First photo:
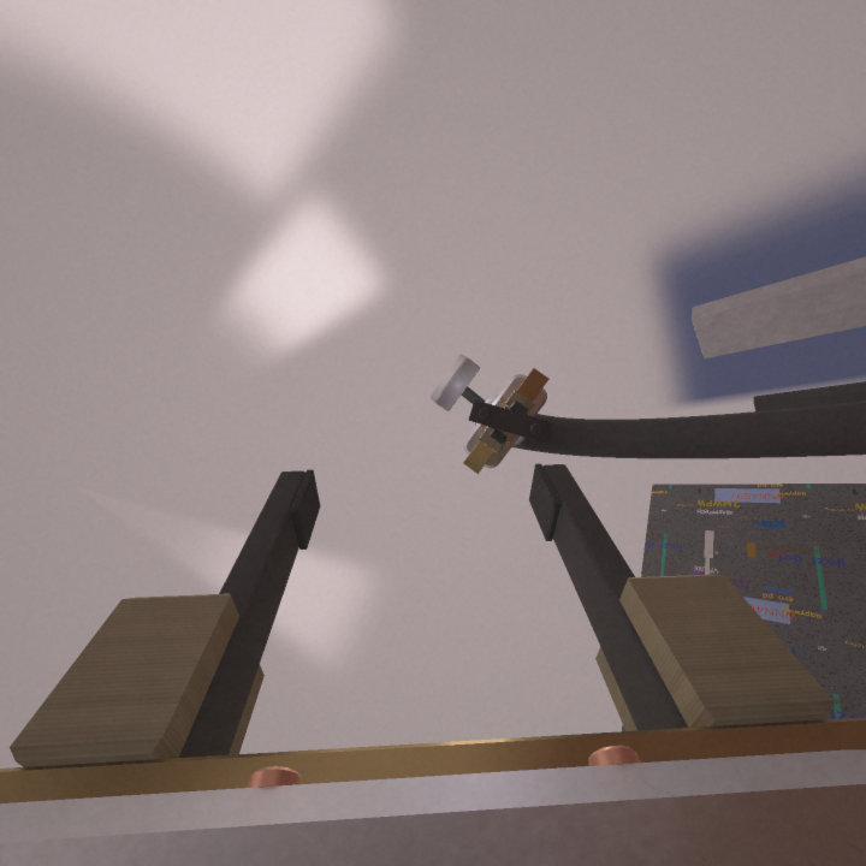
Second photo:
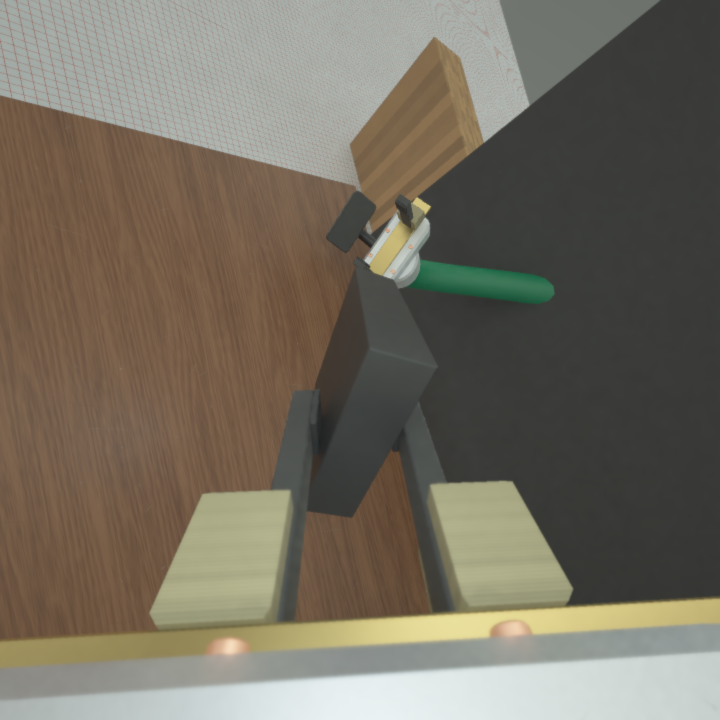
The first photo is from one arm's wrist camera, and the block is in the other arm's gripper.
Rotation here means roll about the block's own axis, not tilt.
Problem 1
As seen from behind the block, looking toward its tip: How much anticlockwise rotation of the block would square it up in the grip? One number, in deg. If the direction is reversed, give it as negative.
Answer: 19

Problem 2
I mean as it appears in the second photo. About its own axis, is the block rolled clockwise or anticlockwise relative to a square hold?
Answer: clockwise

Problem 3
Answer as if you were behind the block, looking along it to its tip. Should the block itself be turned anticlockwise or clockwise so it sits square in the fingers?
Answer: anticlockwise
